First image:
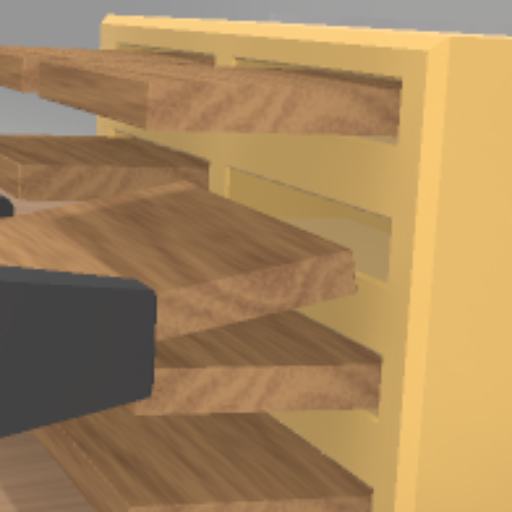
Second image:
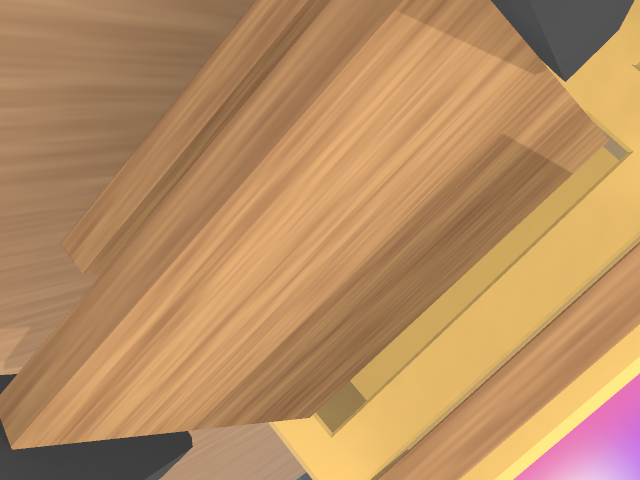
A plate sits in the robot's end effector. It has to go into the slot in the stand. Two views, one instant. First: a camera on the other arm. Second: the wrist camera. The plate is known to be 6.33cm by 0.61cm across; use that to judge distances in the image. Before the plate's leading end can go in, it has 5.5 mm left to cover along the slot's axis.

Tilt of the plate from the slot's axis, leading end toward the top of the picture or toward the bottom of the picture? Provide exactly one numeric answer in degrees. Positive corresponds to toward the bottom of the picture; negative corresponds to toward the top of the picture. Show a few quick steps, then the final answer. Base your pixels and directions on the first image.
Leading end at (261, 230)
20 mm back along its center line: (134, 258)
If it were straight, that would be at (131, 229)
The difference has a component of 28.6 px toward the bottom of the picture
At about 6.9 px/mm, that's 28.6 / 6.9 = 4.1 mm
Its rear end leans asin(4.1 / 20) = 12° that way, so its leading end points toward the top of the picture
So: -12

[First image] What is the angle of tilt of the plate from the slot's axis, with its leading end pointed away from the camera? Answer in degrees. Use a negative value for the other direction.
1

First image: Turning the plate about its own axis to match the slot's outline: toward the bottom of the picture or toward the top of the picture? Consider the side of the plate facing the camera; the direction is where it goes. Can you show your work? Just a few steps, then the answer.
Across its leading end, its midline runs from (258, 210) to (263, 249)
Matched to the slot, that would run from (258, 210) to (264, 250)
So it's rolled about 2° toward the bottom of the picture
So: Up

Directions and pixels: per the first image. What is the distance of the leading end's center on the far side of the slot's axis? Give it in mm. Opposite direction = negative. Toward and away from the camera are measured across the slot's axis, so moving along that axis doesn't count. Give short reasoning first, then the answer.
The first image: leading end at (261, 230), slot at (296, 219)
The second image: leading end at (434, 277), slot at (450, 284)
Let g be the gap along the axis, d the offset away from the first image's camera, and s the offset downward in the first image
s ≈ 1.7 mm
In the first image it looks 5.2 mm out along the axis: 0.93 g + 0.37 d = 5.2
In the second image it looks 2.3 mm out along the axis: 0.23 g - 0.7 d + 0.68 s = 2.3
Solving: g = 5.5 mm, d = 0.2 mm
So: 0.2

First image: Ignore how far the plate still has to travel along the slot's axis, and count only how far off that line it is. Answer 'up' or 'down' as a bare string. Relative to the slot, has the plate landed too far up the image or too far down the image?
down

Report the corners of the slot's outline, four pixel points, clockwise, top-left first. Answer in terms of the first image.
(227, 168), (390, 221), (386, 284), (224, 217)

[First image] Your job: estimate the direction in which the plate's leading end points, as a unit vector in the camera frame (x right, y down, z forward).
[0.93, -0.21, 0.29]

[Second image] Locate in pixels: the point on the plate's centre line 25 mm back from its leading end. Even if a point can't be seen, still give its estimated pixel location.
(350, 257)

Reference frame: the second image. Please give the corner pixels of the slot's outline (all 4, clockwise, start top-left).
(301, 396), (585, 114), (628, 151), (331, 433)

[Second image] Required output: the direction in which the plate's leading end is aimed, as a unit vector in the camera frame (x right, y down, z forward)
[0.55, 0.14, 0.82]

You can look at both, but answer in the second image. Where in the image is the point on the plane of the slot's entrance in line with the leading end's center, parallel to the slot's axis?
(443, 276)

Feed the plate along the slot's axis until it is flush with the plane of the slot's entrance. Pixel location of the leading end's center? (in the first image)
(295, 230)
